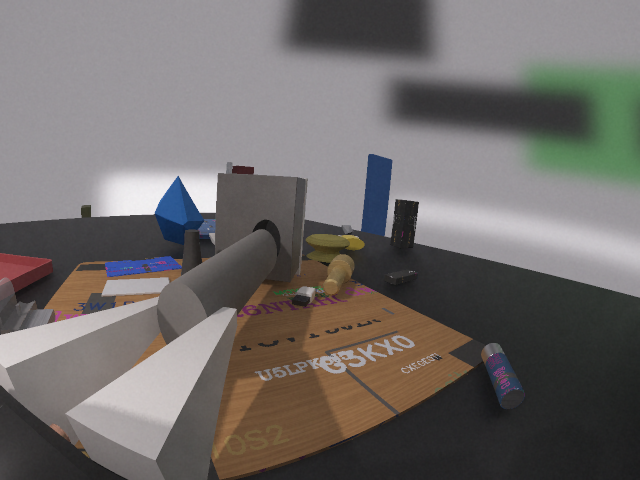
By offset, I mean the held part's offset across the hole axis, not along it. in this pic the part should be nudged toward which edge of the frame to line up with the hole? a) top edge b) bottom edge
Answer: a

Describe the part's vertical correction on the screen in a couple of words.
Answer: Move it up
